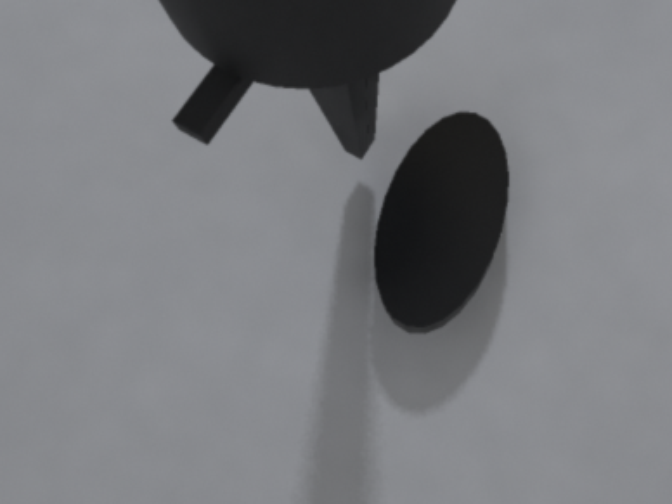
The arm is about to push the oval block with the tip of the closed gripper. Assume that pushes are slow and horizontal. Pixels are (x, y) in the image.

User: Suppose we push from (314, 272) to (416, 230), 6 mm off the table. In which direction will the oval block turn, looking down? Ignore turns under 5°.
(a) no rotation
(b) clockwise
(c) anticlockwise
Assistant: a
